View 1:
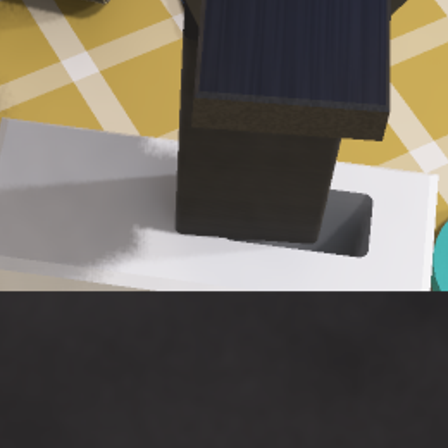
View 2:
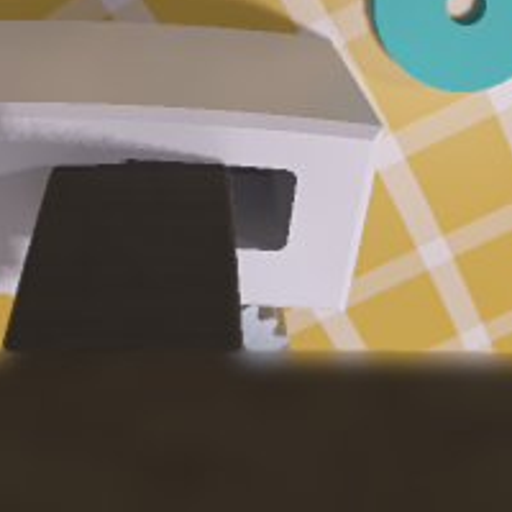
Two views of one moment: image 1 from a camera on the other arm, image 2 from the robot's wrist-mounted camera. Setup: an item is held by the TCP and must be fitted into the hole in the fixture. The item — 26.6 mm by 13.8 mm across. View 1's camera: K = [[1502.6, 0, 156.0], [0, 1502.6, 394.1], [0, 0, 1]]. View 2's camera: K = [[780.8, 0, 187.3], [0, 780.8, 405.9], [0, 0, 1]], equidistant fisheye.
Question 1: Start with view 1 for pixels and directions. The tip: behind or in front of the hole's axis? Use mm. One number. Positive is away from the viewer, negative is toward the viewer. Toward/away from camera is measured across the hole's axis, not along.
0.0

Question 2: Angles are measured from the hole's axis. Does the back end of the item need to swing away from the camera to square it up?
Yes

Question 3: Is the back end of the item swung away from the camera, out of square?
No

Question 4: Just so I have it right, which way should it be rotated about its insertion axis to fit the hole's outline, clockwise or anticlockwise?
Clockwise

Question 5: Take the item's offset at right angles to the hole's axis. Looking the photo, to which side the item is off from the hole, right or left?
Left

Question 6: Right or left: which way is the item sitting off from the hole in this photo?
left

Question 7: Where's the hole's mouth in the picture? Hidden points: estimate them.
(298, 216)

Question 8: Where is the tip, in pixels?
(248, 206)

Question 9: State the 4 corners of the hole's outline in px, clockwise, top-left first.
(230, 175), (373, 194), (367, 258), (221, 239)

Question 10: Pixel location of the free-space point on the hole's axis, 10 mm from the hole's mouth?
(304, 185)

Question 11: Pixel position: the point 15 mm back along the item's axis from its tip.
(253, 164)

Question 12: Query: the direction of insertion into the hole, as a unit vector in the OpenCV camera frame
[-0.02, 0.45, 0.89]

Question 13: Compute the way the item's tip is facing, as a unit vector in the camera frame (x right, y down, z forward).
[-0.01, 0.37, 0.93]

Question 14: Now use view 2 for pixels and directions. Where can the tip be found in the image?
(141, 203)

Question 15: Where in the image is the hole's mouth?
(203, 206)

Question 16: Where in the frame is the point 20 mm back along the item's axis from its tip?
(133, 284)

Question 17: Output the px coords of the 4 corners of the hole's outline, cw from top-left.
(115, 158), (298, 170), (285, 252), (113, 241)

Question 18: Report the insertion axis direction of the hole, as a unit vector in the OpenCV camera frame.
[0.00, -0.67, 0.75]

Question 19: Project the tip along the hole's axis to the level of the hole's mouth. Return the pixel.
(141, 201)

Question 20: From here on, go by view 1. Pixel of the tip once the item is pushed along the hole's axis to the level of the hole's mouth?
(247, 208)
